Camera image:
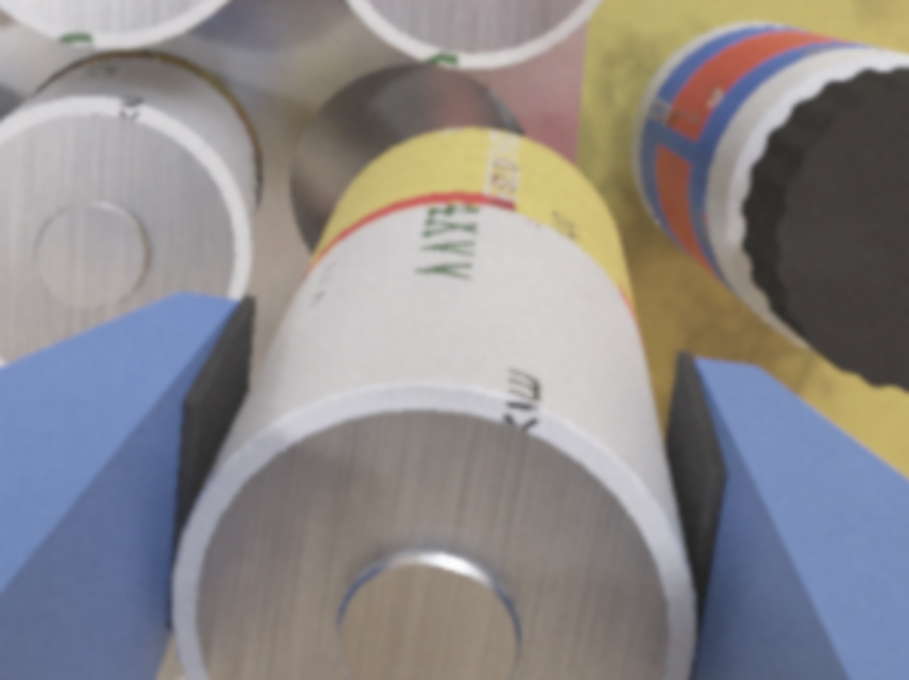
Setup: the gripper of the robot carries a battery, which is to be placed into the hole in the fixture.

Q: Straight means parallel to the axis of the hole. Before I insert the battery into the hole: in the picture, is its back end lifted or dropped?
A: Dropped
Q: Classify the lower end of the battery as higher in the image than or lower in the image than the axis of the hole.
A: lower
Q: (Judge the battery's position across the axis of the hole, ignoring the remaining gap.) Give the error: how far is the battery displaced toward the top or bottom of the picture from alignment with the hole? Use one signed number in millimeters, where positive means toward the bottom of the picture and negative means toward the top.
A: +1.1 mm
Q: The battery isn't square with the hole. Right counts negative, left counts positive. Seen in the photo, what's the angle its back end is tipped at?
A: 11°
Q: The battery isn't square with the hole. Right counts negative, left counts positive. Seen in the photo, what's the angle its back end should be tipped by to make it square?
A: -11°
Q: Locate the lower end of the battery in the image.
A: (471, 273)
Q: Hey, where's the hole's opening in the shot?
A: (413, 186)
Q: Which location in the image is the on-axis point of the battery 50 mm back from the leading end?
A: (441, 530)
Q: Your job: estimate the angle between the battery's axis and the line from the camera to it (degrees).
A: 21°
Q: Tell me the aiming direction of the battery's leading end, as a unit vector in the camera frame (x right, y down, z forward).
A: [0.07, -0.20, 0.98]
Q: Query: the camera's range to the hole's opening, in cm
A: 17.7 cm
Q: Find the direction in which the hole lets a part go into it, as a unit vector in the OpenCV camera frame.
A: [-0.12, -0.13, 0.98]
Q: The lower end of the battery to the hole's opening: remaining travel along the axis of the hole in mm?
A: Hard to tell when looking along the axis: about 27 to 46 mm. A side view would help.
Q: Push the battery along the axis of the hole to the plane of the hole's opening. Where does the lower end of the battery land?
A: (430, 193)
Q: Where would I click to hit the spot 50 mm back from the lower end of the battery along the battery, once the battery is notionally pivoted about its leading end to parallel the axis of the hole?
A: (577, 478)
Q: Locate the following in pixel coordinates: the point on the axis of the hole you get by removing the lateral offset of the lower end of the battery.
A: (450, 264)
